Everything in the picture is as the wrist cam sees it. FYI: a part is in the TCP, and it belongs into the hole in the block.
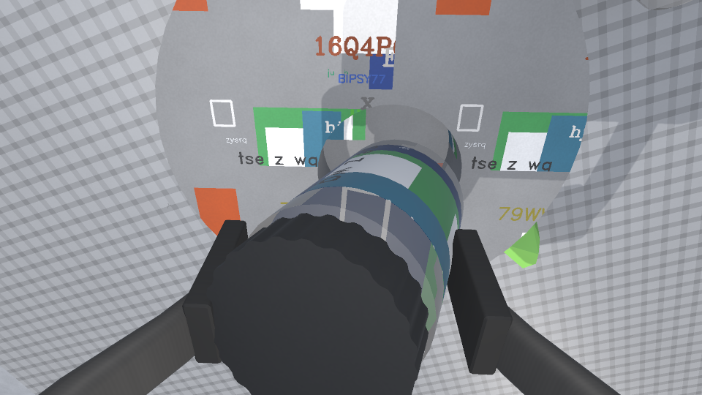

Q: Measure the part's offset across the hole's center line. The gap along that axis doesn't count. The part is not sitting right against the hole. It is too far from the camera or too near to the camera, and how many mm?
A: Too far from the camera, by 3.4 mm.
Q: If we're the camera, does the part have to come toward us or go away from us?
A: toward us
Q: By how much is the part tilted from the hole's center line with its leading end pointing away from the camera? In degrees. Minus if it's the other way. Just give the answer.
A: 13
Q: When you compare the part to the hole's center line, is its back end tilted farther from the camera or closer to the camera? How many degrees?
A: Closer, 13°
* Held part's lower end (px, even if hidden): [398, 202]
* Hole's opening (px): [389, 174]
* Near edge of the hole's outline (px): [379, 105]
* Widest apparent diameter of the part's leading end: 118 px
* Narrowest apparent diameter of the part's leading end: 107 px
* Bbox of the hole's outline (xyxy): [318, 105, 461, 232]
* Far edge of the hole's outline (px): [397, 232]
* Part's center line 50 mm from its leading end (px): [356, 263]
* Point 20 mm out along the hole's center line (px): [392, 199]
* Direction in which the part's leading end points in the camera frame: [0.33, -0.34, 0.88]
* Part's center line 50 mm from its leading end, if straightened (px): [411, 297]
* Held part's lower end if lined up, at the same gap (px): [391, 194]
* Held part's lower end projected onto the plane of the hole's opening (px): [394, 181]
